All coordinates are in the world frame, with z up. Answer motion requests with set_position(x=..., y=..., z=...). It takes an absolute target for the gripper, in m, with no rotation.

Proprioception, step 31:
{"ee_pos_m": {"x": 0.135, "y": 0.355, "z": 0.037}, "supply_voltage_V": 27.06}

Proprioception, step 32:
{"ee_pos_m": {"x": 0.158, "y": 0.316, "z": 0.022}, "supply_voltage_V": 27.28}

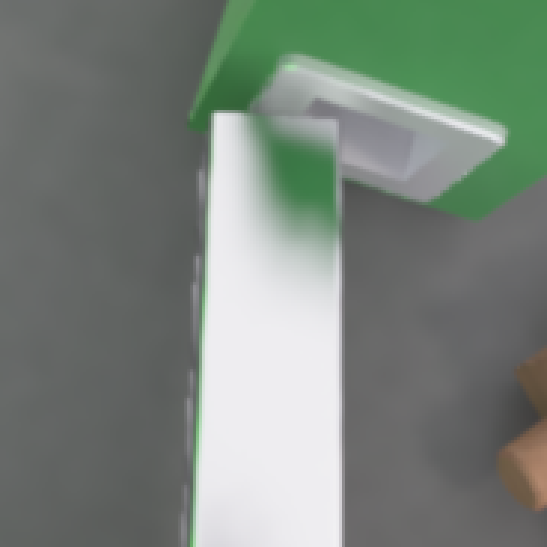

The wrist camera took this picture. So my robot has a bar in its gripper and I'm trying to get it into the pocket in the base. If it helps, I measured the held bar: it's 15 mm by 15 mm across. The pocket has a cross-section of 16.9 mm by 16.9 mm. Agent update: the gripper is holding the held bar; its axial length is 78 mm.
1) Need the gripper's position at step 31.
{"x": 0.135, "y": 0.355, "z": 0.037}
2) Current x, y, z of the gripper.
{"x": 0.158, "y": 0.316, "z": 0.022}
